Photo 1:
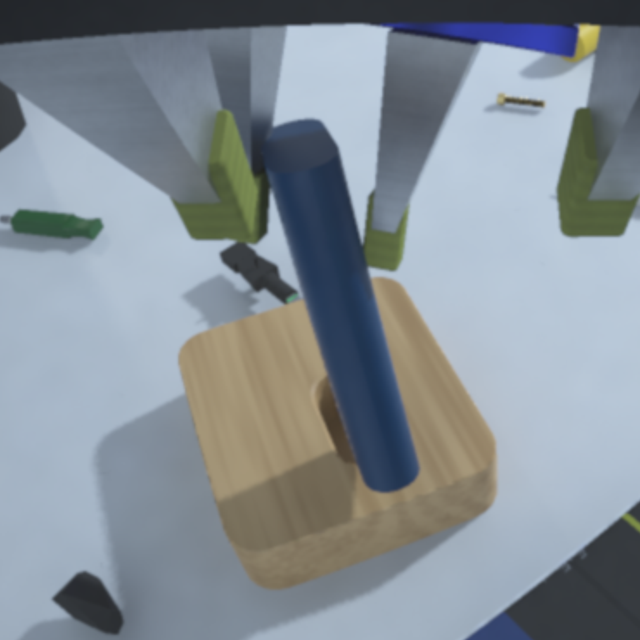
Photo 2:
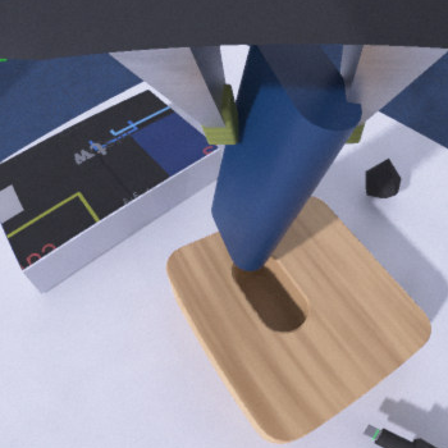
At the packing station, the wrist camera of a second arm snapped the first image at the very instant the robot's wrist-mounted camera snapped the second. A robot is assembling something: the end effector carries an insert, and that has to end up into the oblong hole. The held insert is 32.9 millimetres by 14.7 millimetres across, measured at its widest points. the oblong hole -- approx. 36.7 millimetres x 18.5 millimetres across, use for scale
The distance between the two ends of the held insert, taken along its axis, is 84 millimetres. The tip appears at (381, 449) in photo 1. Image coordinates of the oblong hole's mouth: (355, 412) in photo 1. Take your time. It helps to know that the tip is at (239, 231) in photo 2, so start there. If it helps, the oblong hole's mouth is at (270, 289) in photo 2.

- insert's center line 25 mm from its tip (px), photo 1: (359, 373)
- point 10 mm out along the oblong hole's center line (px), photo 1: (350, 390)
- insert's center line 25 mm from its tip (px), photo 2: (250, 202)
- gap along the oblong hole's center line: 11 mm
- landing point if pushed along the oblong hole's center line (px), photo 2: (238, 246)
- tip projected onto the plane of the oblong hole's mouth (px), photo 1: (386, 472)
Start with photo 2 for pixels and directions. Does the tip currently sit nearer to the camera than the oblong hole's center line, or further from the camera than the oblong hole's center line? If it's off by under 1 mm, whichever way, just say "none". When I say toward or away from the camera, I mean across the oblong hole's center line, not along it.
further
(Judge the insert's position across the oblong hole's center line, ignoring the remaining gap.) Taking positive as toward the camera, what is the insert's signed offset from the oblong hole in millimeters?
-18 mm
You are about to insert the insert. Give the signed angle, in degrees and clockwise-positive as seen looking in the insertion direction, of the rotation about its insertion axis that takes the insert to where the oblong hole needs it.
-4°
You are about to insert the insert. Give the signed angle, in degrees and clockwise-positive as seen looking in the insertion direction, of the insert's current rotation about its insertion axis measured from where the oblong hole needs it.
+4°
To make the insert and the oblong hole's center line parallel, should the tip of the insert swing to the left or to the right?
right
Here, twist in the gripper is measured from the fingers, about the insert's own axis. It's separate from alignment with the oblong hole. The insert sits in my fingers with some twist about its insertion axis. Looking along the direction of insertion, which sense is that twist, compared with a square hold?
Counterclockwise
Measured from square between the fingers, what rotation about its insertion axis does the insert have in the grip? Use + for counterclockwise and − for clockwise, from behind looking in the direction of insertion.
28°
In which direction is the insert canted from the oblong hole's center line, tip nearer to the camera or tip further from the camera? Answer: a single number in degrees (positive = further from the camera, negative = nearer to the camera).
10
